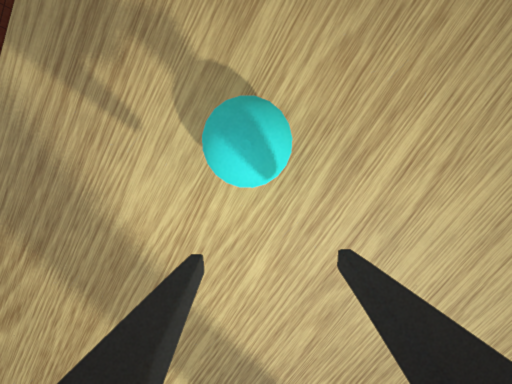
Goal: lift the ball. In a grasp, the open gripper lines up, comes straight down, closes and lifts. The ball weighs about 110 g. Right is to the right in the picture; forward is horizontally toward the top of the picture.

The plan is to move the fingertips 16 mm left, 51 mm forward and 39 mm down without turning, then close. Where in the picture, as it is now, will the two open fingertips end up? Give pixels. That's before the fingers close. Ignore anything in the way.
(189, 161) and (298, 157)

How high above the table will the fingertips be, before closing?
67 mm

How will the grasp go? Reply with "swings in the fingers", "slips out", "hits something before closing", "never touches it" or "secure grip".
slips out

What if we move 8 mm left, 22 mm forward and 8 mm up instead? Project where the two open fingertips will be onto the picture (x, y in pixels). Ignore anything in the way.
(179, 232) and (330, 227)

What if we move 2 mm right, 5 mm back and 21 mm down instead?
(214, 251) and (326, 247)

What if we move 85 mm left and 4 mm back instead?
(48, 269) and (181, 264)

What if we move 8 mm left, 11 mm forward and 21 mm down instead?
(198, 228) and (314, 224)

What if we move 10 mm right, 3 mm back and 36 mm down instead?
(230, 238) and (332, 234)

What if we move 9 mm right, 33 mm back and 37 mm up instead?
(210, 383) and (386, 377)

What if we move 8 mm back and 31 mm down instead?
(214, 248) and (319, 244)

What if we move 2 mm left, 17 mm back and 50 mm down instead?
(217, 245) and (309, 242)
